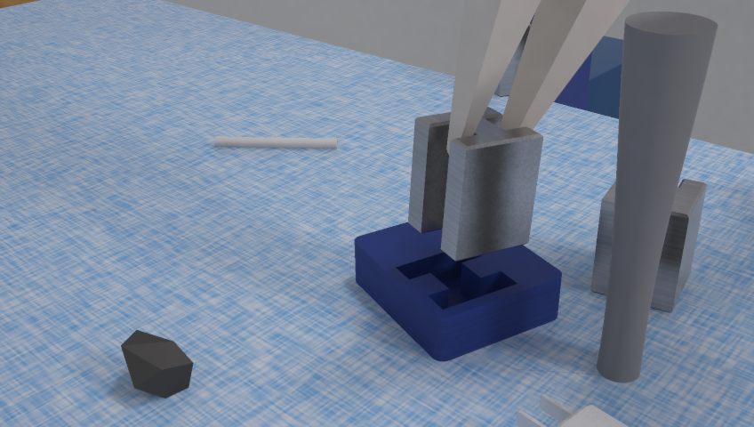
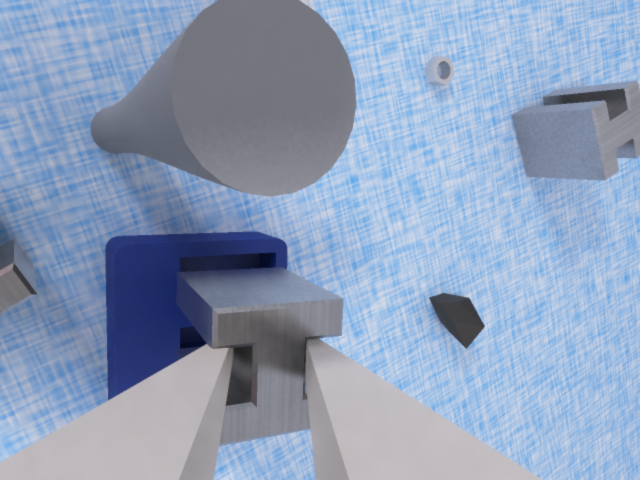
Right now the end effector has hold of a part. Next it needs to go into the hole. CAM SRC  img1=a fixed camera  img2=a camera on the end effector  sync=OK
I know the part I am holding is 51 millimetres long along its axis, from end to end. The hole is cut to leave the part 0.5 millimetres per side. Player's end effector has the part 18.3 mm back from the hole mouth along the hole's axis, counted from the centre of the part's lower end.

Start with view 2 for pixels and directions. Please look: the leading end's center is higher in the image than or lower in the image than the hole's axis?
Lower
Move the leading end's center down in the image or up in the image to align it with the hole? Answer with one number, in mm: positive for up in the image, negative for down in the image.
1.0
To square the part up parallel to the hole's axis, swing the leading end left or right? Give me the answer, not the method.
Left
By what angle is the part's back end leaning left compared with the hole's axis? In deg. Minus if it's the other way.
4
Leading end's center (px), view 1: (466, 234)
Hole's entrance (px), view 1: (455, 275)
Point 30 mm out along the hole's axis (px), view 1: (457, 216)
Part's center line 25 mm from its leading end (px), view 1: (472, 183)
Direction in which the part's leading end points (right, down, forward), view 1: [-0.04, 0.90, 0.44]
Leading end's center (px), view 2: (229, 321)
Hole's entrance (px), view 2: (229, 303)
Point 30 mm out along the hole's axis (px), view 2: (258, 324)
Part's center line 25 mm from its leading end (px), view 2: (251, 342)
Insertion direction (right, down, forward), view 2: [-0.48, -0.13, 0.87]
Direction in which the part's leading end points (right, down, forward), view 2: [-0.42, -0.13, 0.90]
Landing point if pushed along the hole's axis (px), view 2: (213, 308)
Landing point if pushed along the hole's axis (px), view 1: (465, 270)
